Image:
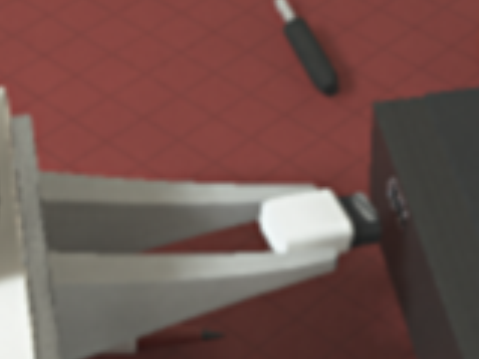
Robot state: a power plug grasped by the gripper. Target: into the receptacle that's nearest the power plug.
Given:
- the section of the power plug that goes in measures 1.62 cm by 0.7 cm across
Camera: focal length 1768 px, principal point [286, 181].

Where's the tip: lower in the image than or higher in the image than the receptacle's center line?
lower
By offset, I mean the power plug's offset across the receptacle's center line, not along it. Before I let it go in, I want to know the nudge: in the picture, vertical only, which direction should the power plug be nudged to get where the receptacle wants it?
Up
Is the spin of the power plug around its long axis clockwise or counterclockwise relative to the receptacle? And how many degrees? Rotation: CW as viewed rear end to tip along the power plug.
0°
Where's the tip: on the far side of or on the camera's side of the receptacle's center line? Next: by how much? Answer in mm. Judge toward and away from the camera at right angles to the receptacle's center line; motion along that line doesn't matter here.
Can't tell exactly from this view: probably between 9.0 mm to the camera's side and 9.0 mm to the far side. I'd look again from closer, or from another side.
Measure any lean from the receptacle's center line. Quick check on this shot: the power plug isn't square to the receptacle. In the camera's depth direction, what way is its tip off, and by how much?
Away from the camera, 14°
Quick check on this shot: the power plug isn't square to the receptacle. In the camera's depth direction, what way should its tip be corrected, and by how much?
Toward the camera, 14°
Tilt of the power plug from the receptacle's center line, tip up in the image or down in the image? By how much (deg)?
up, 2°
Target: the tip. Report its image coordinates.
[369, 215]
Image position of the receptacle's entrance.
[398, 205]
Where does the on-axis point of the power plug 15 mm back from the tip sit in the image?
[320, 223]
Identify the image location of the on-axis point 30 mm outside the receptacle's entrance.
[293, 218]
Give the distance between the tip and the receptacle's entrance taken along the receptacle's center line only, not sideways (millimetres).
9.2 mm
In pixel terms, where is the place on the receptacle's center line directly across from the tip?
[366, 209]
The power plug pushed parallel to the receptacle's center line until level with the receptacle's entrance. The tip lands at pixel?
[401, 211]
